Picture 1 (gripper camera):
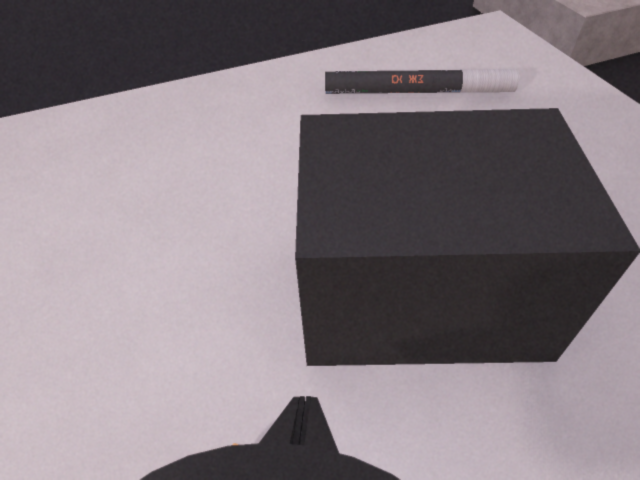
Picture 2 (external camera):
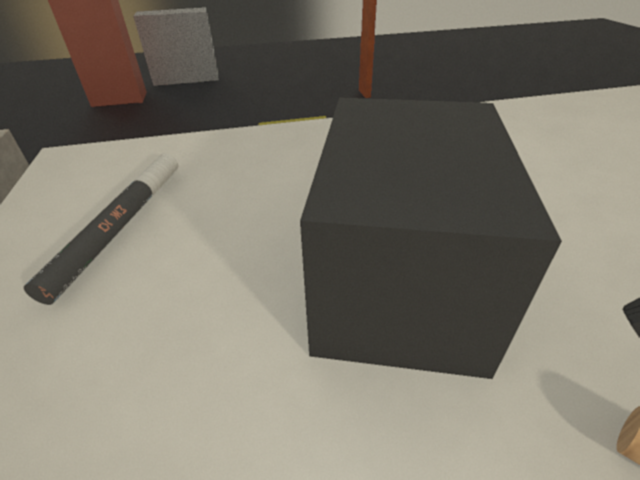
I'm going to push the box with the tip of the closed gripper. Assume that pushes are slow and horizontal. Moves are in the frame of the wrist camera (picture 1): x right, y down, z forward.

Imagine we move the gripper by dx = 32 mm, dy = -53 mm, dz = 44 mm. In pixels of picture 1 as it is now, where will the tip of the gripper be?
(382, 249)

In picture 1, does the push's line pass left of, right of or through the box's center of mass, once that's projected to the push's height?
Left of it

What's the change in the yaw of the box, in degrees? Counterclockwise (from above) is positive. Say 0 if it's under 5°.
-17
